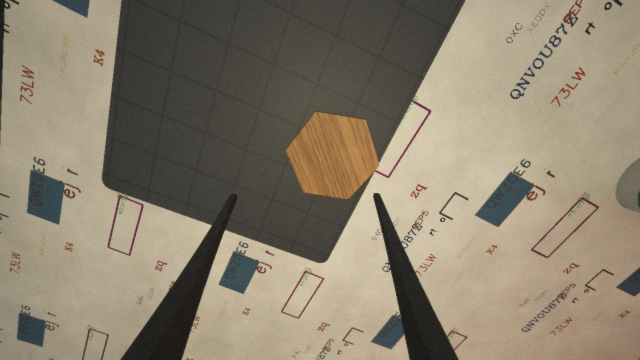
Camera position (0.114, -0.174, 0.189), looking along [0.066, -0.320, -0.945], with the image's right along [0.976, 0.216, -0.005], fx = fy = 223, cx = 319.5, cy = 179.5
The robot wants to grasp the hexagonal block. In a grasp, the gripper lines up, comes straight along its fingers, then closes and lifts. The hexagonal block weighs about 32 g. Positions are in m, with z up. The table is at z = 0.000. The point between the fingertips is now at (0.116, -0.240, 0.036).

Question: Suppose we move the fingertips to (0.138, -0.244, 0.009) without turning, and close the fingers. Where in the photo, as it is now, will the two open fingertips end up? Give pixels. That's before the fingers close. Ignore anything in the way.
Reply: (272, 192) and (388, 191)

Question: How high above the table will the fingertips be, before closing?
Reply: 0.009 m

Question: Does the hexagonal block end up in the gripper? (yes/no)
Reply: no

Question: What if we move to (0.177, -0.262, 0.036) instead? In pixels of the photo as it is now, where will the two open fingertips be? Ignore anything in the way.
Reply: (311, 237) and (439, 236)

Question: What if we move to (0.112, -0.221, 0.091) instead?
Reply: (191, 203) and (401, 201)
